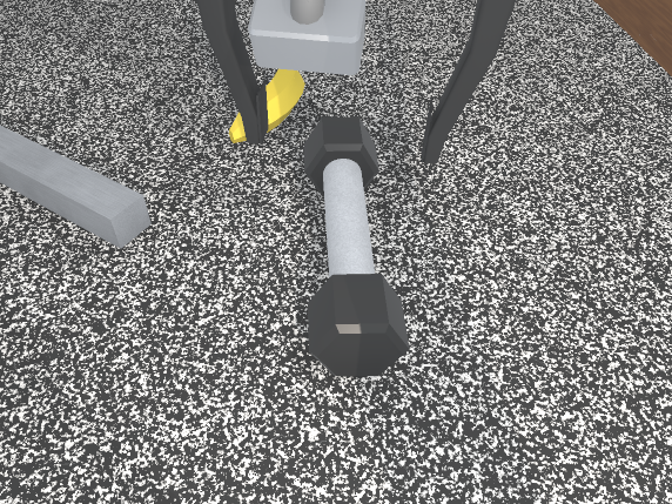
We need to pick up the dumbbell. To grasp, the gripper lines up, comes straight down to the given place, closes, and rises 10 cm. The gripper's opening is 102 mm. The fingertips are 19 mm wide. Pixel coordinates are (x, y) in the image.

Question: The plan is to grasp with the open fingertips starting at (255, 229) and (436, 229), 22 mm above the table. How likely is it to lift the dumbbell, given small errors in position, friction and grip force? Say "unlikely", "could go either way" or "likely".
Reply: could go either way
